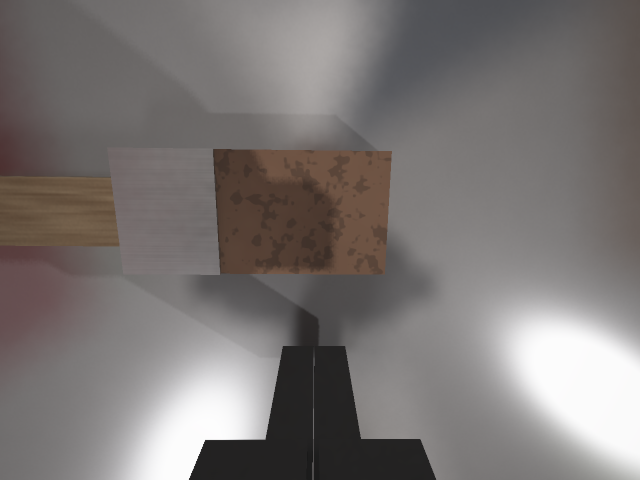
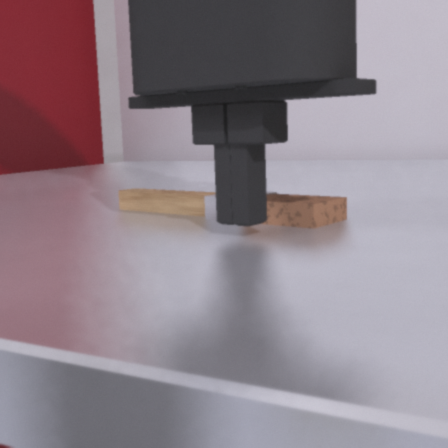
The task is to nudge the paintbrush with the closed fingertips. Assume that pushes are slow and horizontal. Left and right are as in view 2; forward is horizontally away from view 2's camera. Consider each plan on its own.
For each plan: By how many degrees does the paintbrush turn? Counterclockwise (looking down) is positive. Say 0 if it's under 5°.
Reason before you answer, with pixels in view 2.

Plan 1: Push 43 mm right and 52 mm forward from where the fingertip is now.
Center of mass: (226, 204)
Path: (242, 223) to (317, 206)
Looking along the push, its line passes 50 mm right of the center of mass.
Pushing on the right turns it counterclockwise.
Answer: 26

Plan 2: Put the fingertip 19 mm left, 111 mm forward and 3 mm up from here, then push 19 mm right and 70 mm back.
Center of mass: (226, 204)
Path: (207, 193) to (239, 205)
The line of the push goes through the center of mass.
That leaves almost no lever to turn it.
Answer: 0
